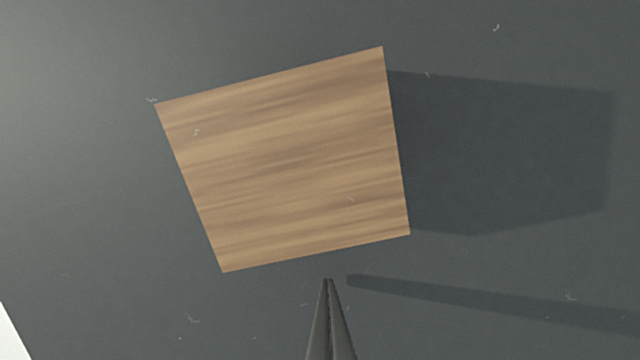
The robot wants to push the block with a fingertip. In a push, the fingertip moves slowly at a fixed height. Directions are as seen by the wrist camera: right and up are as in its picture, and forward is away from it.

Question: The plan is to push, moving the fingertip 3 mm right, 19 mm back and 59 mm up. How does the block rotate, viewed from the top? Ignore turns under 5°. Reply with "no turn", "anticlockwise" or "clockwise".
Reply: anticlockwise

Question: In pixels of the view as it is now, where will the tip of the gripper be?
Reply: (336, 176)

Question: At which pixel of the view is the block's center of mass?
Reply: (298, 154)

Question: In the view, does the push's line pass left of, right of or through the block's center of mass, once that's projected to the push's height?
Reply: Right of it
